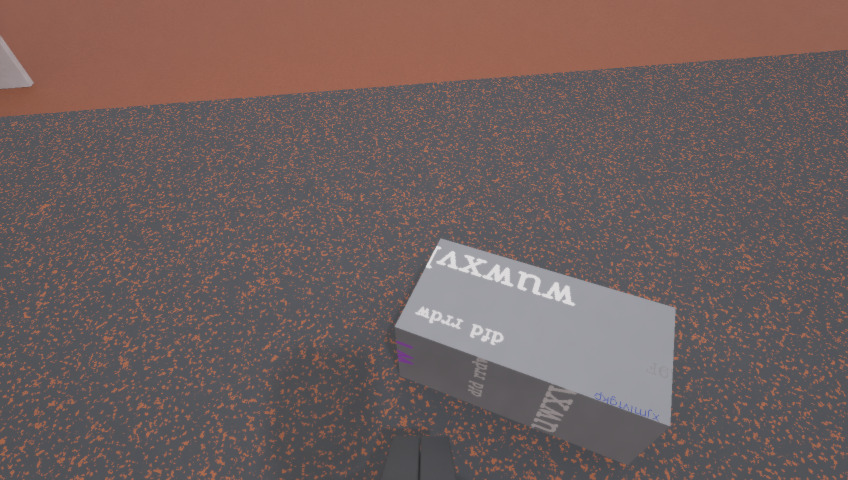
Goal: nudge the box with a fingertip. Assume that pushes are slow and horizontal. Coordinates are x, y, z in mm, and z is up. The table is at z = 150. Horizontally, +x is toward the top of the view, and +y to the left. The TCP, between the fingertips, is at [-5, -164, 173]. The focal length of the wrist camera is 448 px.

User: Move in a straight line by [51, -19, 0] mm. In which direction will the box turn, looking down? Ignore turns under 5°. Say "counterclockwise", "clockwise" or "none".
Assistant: clockwise
